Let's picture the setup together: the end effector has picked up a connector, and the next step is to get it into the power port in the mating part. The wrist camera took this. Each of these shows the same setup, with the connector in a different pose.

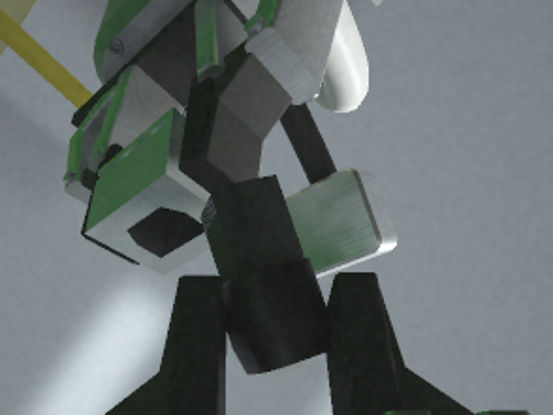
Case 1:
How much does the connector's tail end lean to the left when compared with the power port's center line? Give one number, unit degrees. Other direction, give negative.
-20
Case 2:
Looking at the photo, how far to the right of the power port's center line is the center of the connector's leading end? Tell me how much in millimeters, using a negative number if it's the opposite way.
14.9
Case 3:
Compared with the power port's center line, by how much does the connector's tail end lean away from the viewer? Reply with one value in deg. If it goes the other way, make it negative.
22
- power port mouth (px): [164, 232]
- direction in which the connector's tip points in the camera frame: [-0.31, -0.94, 0.11]

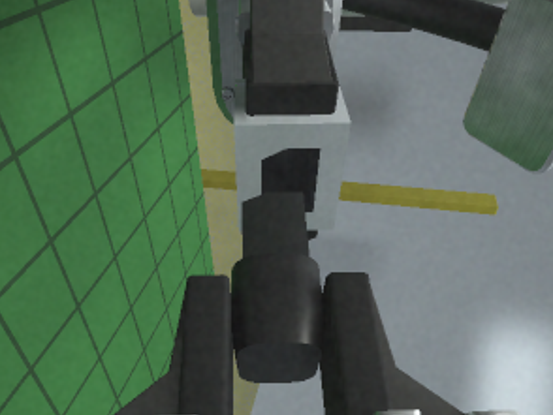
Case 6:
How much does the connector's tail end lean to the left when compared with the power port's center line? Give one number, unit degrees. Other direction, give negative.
1
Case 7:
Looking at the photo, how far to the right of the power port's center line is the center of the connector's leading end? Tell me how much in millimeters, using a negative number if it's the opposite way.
-4.9
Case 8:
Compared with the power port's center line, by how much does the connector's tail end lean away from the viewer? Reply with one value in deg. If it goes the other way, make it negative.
9
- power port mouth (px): [289, 182]
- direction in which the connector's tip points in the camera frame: [-0.02, -0.85, 0.53]

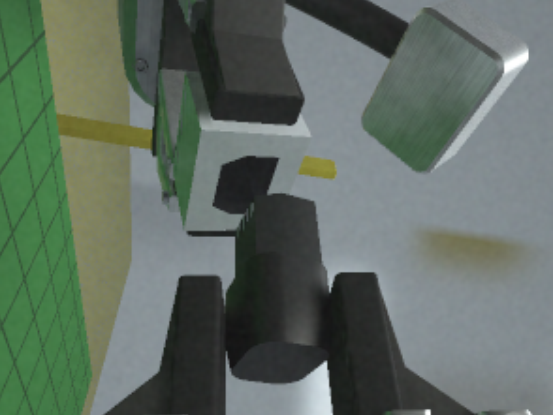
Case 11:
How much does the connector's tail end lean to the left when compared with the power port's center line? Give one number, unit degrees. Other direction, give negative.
12
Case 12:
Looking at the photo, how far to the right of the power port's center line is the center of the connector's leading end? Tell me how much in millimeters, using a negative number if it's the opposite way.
3.7
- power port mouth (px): [243, 187]
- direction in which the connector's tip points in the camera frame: [-0.02, -0.85, 0.53]

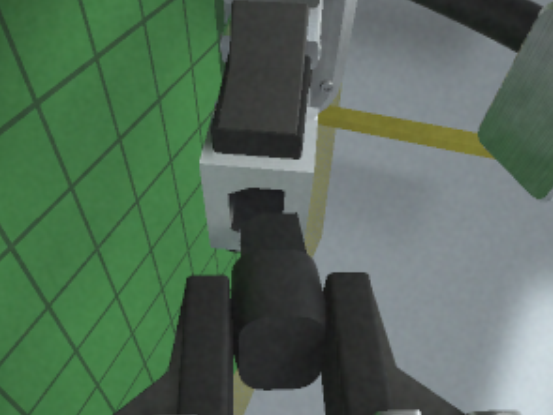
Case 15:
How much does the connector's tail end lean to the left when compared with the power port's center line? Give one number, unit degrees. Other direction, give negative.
-8
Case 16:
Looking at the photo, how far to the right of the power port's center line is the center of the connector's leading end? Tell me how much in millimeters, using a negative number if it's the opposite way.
3.8
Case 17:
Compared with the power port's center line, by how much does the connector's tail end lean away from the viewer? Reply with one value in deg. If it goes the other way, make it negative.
-19
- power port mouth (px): [256, 214]
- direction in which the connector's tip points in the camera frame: [-0.05, -0.64, 0.77]

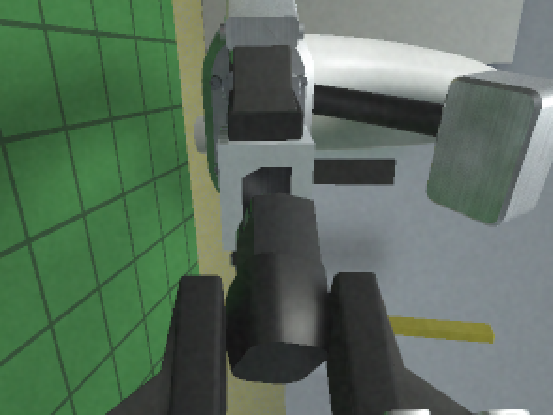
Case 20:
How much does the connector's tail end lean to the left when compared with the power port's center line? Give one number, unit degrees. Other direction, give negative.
3
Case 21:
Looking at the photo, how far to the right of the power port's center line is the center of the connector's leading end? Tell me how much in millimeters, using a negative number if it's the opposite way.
0.6
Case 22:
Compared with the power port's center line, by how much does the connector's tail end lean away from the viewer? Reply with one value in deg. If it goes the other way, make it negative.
26
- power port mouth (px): [266, 200]
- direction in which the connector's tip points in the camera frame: [-0.02, -0.85, 0.53]

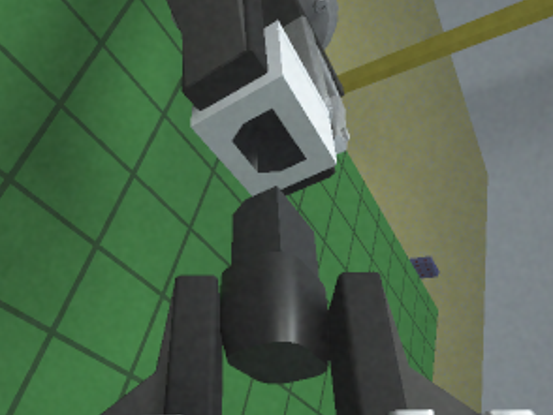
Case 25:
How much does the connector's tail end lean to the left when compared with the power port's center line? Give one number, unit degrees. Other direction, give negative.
0
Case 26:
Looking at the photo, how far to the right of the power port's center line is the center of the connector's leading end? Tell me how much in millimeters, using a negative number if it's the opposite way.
0.0
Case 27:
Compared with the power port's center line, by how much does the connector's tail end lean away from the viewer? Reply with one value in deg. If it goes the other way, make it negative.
0
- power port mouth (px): [267, 146]
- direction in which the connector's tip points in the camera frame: [-0.02, -0.85, 0.53]

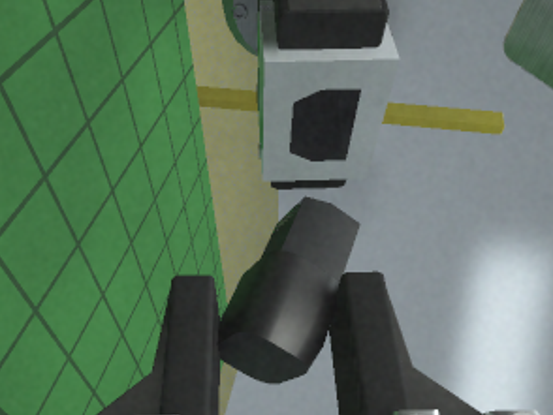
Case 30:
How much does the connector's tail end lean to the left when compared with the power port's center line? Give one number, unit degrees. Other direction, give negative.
22
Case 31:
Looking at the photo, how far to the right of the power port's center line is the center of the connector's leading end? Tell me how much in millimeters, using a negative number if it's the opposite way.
-4.8
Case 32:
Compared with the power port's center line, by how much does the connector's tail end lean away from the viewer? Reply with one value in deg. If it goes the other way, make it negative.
-6
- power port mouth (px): [322, 128]
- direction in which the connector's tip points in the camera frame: [0.36, -0.79, 0.50]

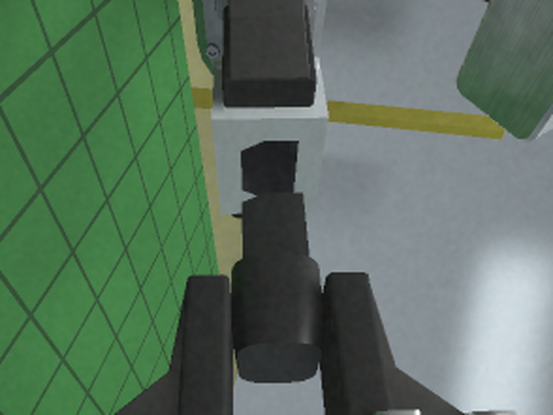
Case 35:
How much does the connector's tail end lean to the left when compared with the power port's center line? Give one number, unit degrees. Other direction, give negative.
0
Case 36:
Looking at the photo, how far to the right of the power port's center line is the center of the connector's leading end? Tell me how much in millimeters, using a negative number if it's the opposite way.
0.0
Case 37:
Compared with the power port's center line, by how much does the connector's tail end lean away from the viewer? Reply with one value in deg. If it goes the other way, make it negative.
0
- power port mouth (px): [268, 171]
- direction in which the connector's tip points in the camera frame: [-0.02, -0.85, 0.53]
